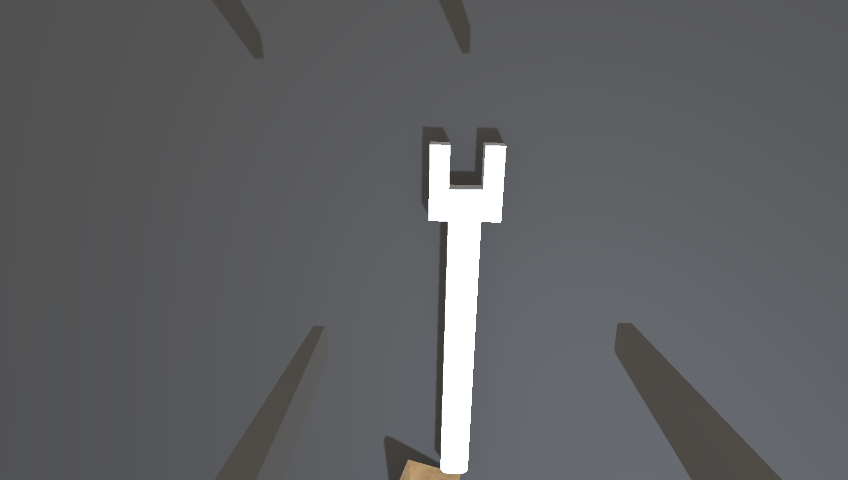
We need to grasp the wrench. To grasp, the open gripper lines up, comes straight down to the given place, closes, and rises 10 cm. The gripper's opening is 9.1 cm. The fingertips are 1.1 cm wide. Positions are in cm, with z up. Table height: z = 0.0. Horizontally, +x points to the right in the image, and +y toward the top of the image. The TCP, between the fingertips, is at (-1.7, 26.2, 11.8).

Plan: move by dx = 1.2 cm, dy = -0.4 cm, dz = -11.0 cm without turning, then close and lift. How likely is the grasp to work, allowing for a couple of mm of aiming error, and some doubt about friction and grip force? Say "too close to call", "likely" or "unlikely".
too close to call

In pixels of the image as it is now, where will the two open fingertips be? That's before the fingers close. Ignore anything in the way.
(392, 238) and (564, 235)

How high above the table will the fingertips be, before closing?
0.8 cm
